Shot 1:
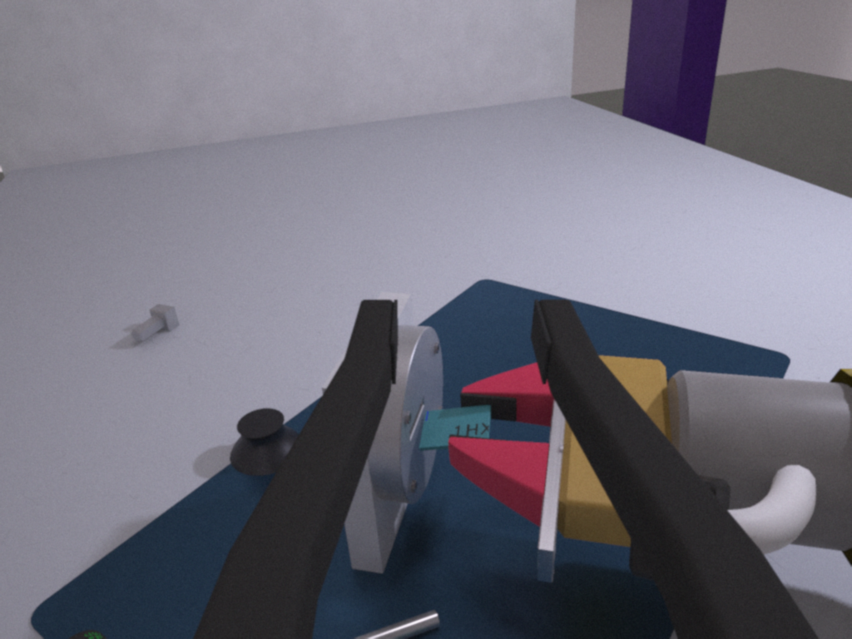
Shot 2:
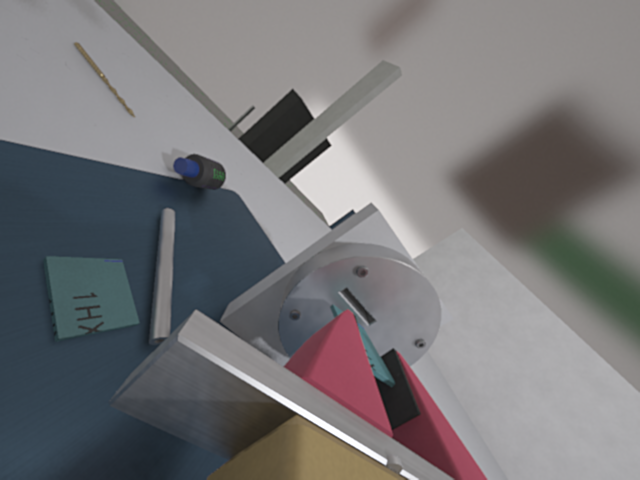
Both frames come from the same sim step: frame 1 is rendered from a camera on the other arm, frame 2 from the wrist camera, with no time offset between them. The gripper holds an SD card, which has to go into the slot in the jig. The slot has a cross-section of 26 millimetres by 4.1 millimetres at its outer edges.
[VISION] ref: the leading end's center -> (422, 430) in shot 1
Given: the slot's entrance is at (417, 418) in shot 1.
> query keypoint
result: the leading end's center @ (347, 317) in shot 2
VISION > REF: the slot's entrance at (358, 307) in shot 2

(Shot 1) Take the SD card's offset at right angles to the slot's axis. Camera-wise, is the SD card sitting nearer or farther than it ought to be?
farther
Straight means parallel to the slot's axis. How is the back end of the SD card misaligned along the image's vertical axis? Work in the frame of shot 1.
Tilted up
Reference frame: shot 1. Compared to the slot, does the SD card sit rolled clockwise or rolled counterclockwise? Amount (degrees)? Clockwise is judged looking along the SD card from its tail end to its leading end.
counterclockwise, 7°
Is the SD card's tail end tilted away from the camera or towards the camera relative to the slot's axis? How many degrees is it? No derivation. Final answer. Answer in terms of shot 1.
towards, 3°
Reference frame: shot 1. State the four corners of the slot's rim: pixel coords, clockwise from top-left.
(423, 397), (424, 404), (410, 439), (409, 432)
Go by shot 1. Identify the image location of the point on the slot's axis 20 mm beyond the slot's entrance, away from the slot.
(459, 422)
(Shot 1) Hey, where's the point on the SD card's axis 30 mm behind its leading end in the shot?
(485, 424)
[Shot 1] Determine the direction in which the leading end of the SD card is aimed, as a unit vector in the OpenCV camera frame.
[-0.96, 0.13, 0.26]
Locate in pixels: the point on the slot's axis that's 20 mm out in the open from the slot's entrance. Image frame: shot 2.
(366, 338)
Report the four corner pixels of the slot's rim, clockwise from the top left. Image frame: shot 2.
(339, 292), (346, 288), (375, 321), (368, 325)
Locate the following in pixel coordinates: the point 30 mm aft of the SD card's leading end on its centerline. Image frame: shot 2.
(373, 369)
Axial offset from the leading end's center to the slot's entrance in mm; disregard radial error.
2.3 mm
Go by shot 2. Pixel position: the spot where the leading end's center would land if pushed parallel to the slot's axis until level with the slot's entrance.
(346, 314)
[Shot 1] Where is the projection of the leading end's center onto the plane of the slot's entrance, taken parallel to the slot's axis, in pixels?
(418, 430)
